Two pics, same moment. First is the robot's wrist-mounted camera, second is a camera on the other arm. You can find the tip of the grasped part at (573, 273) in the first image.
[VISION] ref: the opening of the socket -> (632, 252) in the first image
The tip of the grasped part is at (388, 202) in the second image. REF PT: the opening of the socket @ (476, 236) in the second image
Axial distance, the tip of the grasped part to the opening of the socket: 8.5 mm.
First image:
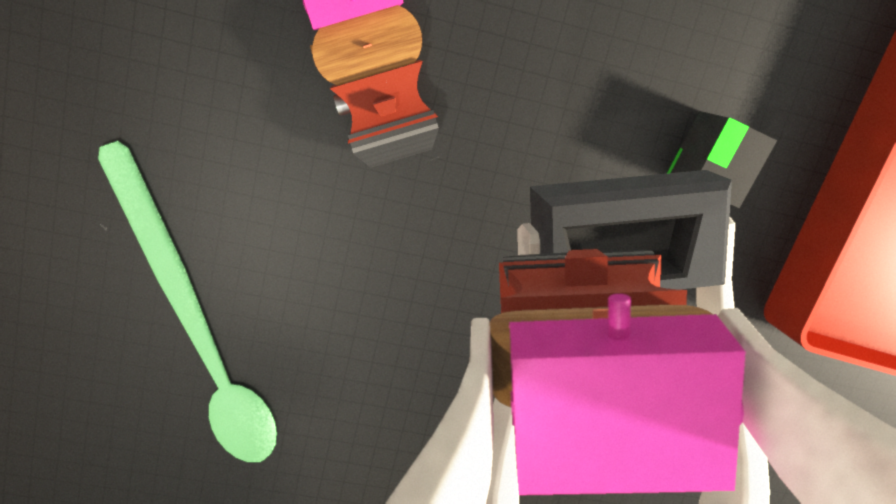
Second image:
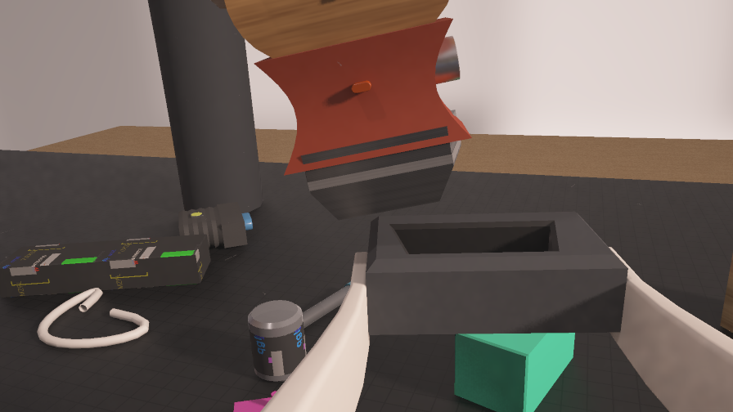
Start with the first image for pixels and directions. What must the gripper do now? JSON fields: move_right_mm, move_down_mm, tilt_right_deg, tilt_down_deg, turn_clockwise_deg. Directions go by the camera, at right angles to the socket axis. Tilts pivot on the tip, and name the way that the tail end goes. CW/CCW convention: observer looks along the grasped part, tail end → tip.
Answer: {"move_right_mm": 18.3, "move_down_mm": -2.1, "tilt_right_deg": 10, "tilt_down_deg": -1, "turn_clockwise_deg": 0}
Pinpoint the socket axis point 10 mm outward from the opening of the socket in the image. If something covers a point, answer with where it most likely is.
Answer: (647, 264)
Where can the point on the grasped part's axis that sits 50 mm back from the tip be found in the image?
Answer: (606, 368)
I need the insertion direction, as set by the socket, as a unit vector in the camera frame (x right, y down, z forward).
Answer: [-0.11, -0.30, 0.95]
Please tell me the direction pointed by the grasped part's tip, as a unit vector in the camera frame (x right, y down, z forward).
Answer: [0.06, -0.32, 0.94]
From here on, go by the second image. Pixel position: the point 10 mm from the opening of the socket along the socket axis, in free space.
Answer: (477, 191)
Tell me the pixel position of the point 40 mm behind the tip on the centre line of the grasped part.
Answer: (346, 3)
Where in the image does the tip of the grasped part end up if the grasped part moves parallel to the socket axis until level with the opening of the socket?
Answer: (389, 239)
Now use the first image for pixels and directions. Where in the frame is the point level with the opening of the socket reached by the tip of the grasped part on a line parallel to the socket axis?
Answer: (563, 262)
